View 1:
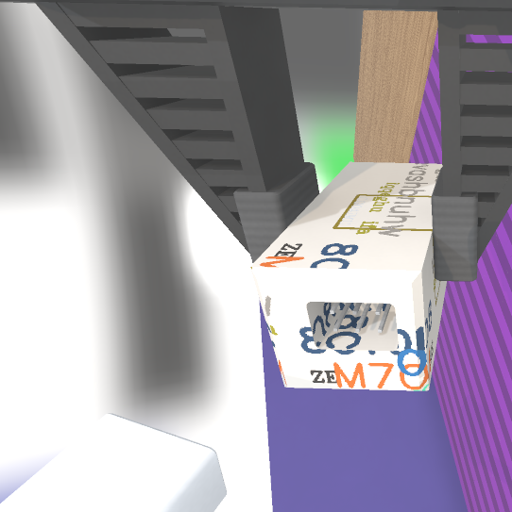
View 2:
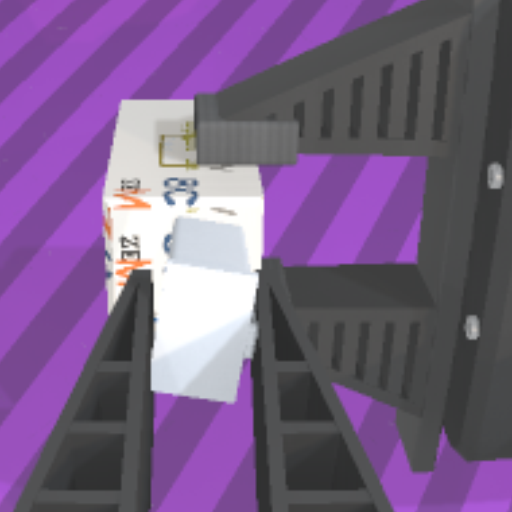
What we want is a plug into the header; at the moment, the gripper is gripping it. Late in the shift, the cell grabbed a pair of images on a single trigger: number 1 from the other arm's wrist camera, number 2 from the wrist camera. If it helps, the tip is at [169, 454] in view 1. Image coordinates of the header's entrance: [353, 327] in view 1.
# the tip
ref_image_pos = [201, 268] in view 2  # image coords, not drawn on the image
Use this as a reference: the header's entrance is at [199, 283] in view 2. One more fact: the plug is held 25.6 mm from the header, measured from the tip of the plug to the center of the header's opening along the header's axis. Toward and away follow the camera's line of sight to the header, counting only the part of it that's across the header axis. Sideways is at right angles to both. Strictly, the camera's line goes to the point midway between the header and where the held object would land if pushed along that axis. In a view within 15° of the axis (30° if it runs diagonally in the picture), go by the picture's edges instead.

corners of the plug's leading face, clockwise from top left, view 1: [105, 409], [217, 448], [229, 495], [128, 459]
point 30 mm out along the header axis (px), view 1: [282, 489]
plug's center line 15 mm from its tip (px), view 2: [201, 298]
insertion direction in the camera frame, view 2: [-0.02, -0.48, 0.88]
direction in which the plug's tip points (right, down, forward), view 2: [0.00, -0.29, 0.96]
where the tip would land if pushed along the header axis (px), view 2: [198, 202]
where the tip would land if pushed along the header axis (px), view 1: [263, 325]
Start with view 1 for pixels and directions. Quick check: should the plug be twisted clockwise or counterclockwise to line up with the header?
counterclockwise
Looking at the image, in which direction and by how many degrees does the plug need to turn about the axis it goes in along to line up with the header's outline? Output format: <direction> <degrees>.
counterclockwise 9.3
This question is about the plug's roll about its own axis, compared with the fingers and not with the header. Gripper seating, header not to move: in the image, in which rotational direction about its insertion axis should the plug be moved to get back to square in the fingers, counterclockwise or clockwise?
Counterclockwise
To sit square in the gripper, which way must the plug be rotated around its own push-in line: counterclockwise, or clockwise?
It must be rotated counterclockwise, by 9.3 degrees.
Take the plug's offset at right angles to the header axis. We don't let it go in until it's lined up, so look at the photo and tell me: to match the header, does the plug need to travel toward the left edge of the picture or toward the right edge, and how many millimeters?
Toward the right edge, 14.0 mm
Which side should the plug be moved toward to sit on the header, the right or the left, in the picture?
right
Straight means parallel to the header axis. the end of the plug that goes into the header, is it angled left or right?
right
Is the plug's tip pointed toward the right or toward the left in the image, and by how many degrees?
Toward the right, 9.2°
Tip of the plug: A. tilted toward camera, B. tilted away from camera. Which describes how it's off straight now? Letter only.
A
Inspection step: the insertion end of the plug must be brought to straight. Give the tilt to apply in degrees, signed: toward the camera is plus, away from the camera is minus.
-7.4°
